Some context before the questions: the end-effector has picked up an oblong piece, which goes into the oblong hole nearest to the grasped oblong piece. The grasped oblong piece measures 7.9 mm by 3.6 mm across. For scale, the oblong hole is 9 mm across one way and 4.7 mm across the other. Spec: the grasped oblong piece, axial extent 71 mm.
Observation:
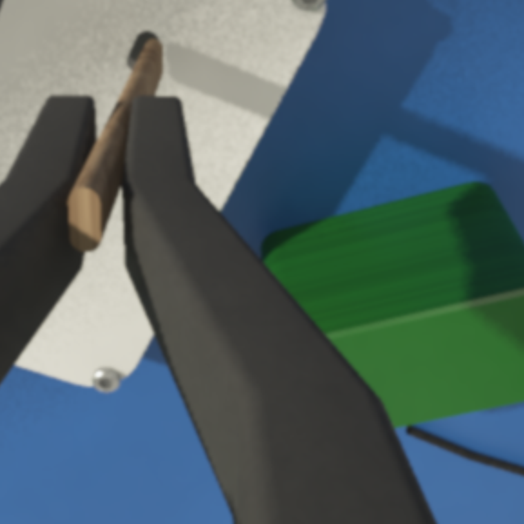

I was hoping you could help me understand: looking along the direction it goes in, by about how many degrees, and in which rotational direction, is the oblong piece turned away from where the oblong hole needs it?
23° counterclockwise
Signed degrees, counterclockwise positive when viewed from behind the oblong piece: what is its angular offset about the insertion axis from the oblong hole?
+23
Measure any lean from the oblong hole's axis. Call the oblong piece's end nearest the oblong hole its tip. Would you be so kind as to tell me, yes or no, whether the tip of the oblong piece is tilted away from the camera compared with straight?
Yes
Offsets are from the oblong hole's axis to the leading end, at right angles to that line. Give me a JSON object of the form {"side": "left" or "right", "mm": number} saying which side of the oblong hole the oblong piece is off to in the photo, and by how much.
{"side": "right", "mm": 2.2}
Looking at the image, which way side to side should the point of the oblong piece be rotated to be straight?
Left
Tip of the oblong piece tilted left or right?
Right
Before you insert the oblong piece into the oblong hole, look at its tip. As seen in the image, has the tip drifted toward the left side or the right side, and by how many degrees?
The right side, 5 degrees
